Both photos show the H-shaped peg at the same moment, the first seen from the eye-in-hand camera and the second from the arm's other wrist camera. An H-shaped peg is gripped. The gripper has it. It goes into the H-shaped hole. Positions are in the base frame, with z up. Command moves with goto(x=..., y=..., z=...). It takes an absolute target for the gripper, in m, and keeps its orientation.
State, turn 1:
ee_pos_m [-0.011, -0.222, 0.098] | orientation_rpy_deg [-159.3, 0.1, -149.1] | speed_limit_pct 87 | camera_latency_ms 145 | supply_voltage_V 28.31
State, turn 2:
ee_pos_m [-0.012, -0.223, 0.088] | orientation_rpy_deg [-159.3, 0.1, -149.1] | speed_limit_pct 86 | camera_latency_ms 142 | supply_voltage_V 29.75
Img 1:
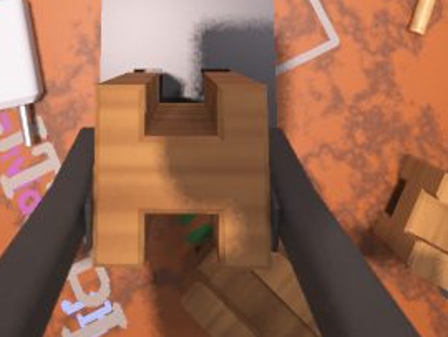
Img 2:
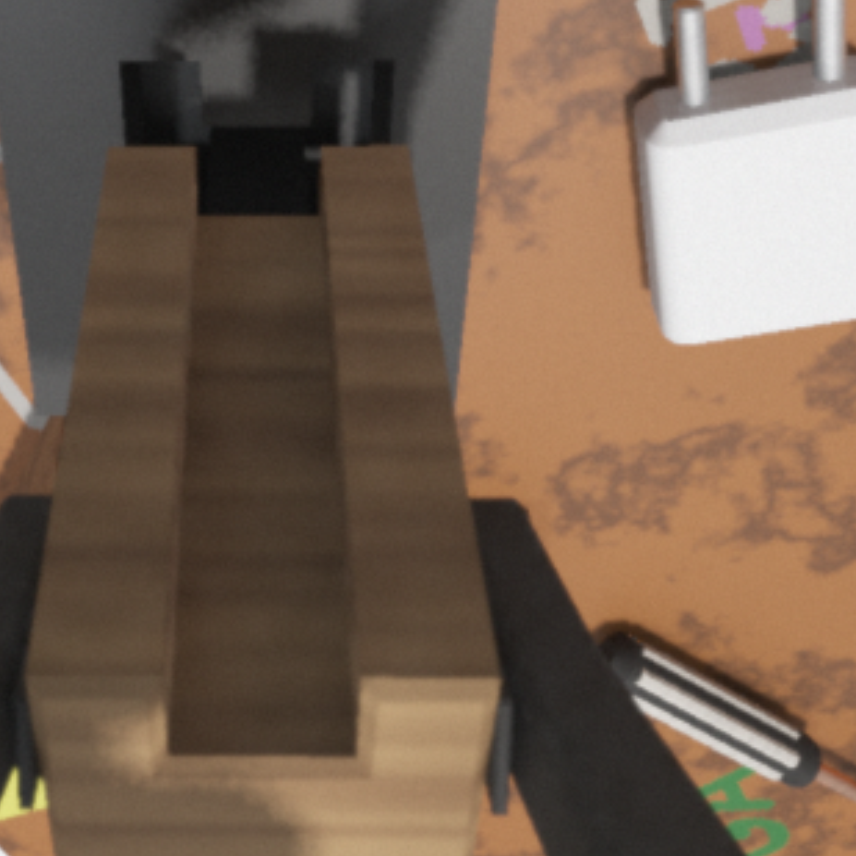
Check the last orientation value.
[-159.3, 0.1, -149.1]
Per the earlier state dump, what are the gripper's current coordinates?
[-0.012, -0.223, 0.088]
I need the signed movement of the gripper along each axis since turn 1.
[-0.001, -0.001, -0.010]
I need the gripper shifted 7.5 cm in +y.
goto(x=-0.012, y=-0.148, z=0.088)
